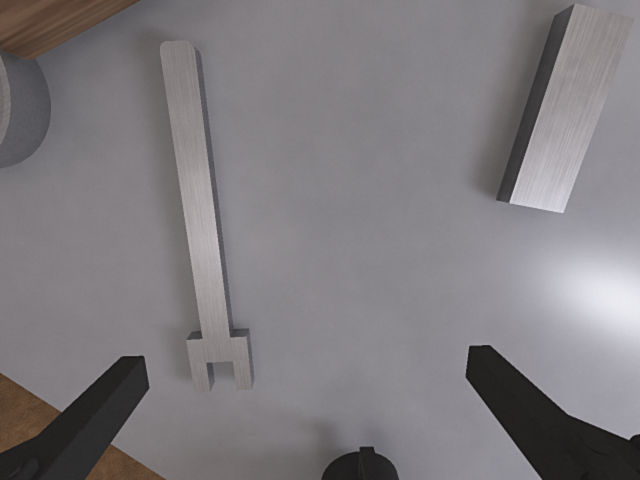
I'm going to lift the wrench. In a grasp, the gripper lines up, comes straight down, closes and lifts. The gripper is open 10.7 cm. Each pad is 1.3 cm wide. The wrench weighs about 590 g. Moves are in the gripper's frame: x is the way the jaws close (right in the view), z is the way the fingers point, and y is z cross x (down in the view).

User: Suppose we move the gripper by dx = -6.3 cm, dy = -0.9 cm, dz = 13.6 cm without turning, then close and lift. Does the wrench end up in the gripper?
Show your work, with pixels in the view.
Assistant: Open fingertips: [151, 243] and [295, 241]
Their height above the table: 0.2 cm
Way in: clear.
The fingers overlap it by 1.0 cm from their tips.
Width at the pads: 2.0 cm
Once gripped, the pads press on it head-on.
Weight: about 590 g
Center of mass: [207, 254], 0.8 cm horizontally from the middle of where it's gripped
The pads can hold that.
Answer: Yes.

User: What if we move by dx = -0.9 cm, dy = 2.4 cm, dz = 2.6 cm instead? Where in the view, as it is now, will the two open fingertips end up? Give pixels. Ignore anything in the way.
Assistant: [163, 382] and [410, 373]

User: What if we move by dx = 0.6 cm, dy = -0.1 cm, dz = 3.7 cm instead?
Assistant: [203, 314] and [438, 308]
